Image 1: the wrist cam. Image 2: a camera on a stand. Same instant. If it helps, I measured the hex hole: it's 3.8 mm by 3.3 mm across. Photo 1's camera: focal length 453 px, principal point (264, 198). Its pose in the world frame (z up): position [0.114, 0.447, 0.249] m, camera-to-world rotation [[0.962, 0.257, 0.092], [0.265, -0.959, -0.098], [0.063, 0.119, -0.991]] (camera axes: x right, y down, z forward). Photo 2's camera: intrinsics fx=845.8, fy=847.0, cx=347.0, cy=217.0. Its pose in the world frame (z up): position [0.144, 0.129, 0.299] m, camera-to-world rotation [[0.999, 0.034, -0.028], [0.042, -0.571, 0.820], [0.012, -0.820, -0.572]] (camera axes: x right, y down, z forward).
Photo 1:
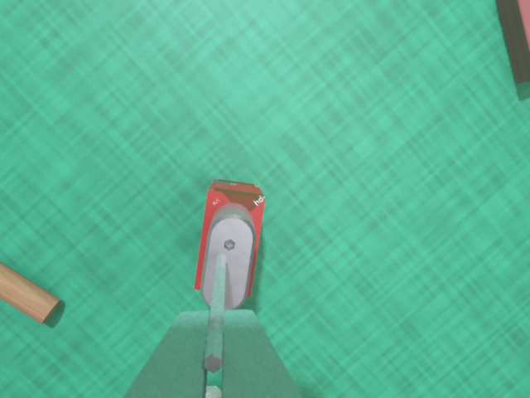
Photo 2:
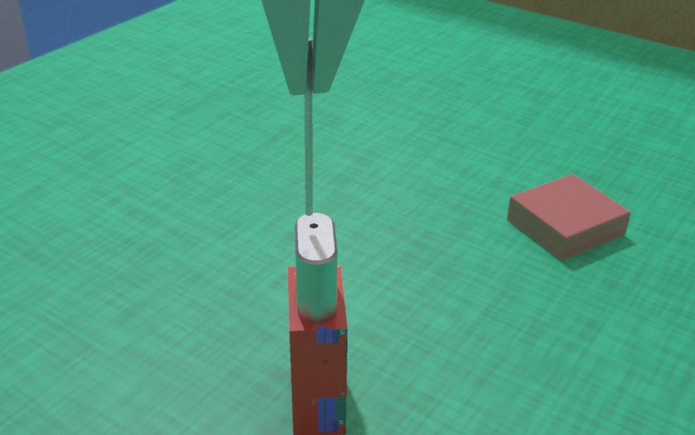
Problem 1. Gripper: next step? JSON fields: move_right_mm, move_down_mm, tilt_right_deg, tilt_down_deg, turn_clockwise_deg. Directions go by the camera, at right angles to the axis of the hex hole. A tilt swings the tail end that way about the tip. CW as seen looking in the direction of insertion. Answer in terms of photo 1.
{"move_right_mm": 2.4, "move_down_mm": -2.5, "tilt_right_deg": -1, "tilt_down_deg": 1, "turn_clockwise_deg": 9}
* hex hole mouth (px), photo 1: (229, 244)
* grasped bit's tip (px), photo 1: (221, 258)
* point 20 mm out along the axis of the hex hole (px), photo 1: (228, 259)
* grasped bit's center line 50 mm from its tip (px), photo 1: (217, 311)
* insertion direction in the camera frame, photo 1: [-0.06, -0.12, 0.99]
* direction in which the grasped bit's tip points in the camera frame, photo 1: [-0.08, -0.10, 0.99]
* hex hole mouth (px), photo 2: (313, 225)
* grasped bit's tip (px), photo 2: (308, 214)
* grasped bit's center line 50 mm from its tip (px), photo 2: (308, 101)
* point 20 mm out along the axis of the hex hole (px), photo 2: (313, 185)
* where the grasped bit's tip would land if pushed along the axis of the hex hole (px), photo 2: (309, 230)
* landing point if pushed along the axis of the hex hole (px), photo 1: (222, 252)
